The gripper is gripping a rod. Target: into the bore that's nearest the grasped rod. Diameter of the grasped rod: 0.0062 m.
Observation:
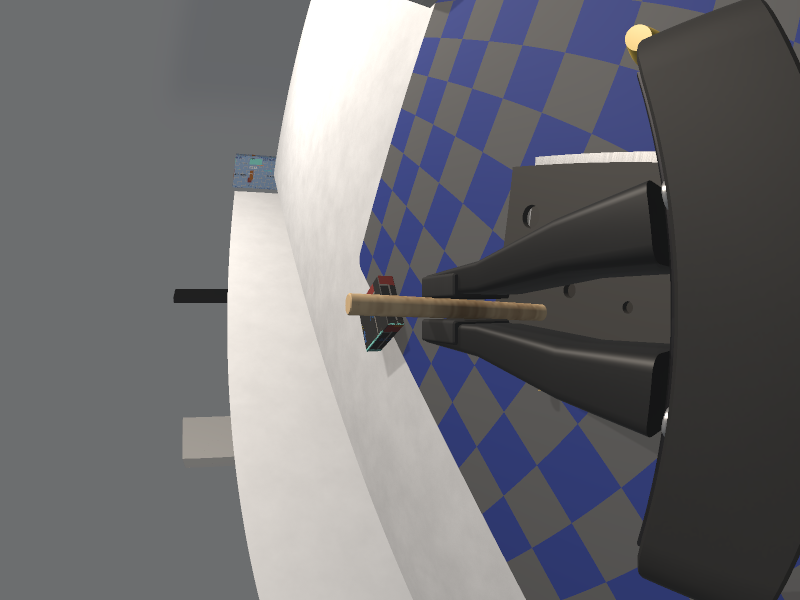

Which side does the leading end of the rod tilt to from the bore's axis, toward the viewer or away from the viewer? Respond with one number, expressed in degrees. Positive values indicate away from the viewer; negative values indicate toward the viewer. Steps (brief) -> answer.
Leading end at (541, 312)
50 mm back along its center line: (426, 307)
If it were straight, that would be at (430, 313)
The difference has a component of 3.7 px away from the viewer
At about 1.68 px/mm, that's 3.7 / 1.68 = 2.2 mm
Its tail end leans asin(2.2 / 50) = 3° that way, so its leading end points toward the viewer
Answer: -3
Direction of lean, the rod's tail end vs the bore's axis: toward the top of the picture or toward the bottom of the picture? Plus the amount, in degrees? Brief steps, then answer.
Leading end at (541, 312)
50 mm back along its center line: (426, 307)
If it were straight, that would be at (430, 313)
The difference has a component of 5.9 px toward the top of the picture
At about 3.28 px/mm, that's 5.9 / 3.28 = 1.8 mm
Its tail end leans asin(1.8 / 50) = 2° that way, so its leading end points toward the bottom of the picture
Answer: 2° up
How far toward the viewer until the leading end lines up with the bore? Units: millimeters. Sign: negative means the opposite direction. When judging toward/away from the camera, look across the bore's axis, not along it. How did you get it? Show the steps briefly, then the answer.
Leading end at (541, 312), bore at (569, 290)
Gap along the axis ≈ 21.5 mm
Pushed straight in, it lands at (574, 312)
Its miss has a component of 5.4 px toward the viewer
Scale that way ≈ 1.83 px/mm
Offset = 5.4 / 1.83 = 3.0 mm
Answer: -3.0
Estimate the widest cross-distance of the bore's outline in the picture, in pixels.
16
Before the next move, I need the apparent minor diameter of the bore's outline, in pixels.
12
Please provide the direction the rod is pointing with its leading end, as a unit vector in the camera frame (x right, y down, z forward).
[0.92, 0.04, 0.40]
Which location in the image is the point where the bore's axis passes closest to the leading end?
(536, 288)
